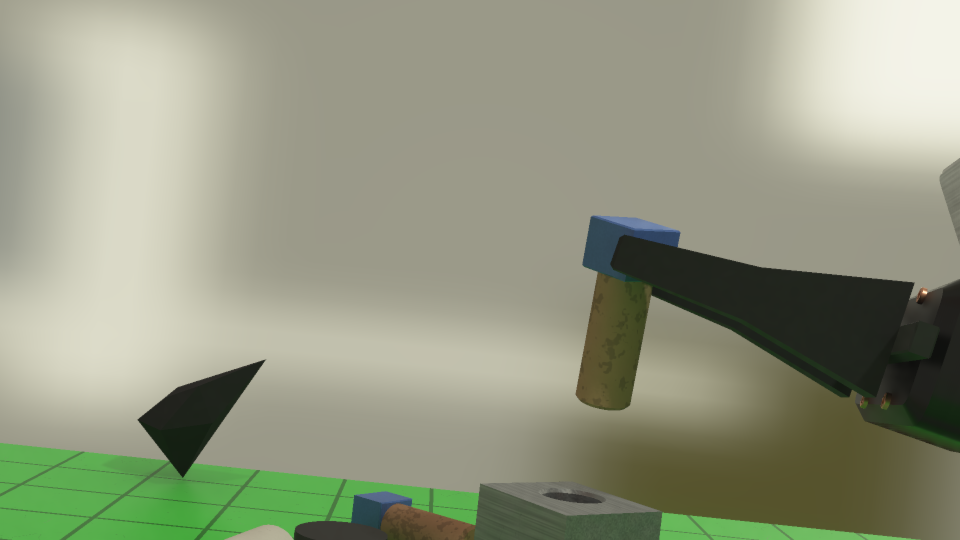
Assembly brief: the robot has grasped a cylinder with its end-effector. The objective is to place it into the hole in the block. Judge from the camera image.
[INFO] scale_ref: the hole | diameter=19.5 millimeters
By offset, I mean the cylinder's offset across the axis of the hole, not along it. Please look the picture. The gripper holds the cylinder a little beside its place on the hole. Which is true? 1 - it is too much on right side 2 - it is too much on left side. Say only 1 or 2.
1
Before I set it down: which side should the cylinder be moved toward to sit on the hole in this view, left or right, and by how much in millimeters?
Left, 6.2 millimeters
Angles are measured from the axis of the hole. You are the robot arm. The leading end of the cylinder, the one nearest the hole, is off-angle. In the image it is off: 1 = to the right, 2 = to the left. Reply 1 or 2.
2
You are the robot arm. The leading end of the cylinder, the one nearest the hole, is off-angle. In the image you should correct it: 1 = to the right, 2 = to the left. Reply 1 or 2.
1
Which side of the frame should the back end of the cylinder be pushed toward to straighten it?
Left
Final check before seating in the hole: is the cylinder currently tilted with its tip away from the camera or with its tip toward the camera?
It is tilted with its tip 11° away from the camera.
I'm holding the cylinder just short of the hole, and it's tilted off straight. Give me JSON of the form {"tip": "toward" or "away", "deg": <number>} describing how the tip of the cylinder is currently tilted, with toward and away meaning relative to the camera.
{"tip": "away", "deg": 11}
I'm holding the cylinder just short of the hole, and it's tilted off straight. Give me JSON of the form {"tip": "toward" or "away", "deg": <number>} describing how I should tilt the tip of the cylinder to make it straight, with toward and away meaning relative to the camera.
{"tip": "toward", "deg": 11}
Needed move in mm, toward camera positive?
5.4 mm
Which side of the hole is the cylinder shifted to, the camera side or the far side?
The far side, 5.4 mm.
